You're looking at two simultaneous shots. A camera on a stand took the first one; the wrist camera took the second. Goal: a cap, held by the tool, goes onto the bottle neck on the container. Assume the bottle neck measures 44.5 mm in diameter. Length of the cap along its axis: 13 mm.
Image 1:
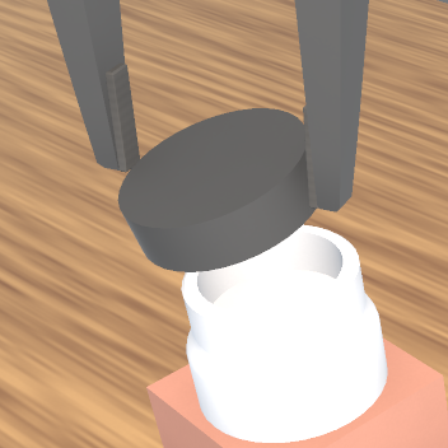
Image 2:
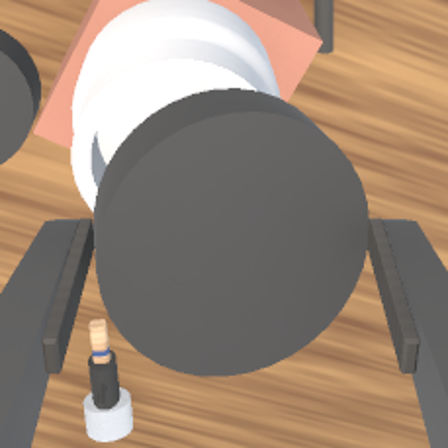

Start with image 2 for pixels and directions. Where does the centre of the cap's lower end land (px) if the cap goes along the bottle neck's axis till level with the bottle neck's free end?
(217, 167)
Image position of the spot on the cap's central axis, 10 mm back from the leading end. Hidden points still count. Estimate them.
(234, 237)
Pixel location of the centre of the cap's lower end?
(222, 210)
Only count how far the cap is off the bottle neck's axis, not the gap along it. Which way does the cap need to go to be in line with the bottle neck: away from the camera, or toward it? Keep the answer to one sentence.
It needs to go toward the camera.
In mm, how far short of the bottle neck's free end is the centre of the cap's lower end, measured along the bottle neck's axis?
15.2 mm
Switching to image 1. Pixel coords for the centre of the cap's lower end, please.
(233, 209)
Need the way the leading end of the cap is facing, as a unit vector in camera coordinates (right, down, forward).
[0.26, 0.74, 0.62]
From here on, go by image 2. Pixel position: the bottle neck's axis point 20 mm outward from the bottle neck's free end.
(178, 217)
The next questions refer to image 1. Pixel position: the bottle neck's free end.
(270, 269)
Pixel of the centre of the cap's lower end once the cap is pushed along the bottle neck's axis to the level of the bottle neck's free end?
(245, 261)
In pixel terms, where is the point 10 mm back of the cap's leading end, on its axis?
(218, 177)
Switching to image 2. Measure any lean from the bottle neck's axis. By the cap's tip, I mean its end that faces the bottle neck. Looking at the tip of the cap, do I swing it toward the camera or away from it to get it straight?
Toward
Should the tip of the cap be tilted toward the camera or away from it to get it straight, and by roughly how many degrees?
Toward the camera, 7°
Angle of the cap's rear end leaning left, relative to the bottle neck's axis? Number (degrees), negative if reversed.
-9
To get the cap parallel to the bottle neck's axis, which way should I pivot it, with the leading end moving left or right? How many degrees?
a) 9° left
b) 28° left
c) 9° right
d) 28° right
c
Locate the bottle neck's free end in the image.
(178, 159)
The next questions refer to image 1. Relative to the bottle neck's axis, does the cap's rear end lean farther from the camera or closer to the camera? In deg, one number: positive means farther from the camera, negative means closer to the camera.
-1
